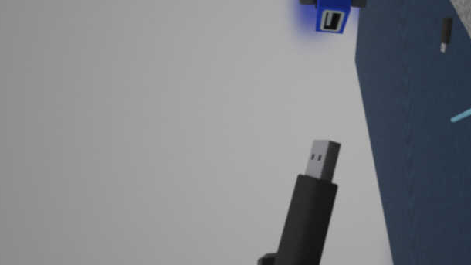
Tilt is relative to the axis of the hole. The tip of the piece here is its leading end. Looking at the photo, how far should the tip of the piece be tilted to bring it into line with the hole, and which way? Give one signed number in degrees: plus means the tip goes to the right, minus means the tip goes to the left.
-12°
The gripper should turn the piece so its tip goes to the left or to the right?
So the tip goes to the left.
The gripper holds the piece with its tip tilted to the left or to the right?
The tip is tilted to the right.
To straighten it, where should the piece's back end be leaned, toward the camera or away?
It should be leaned away from the camera.
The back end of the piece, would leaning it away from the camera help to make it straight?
Yes
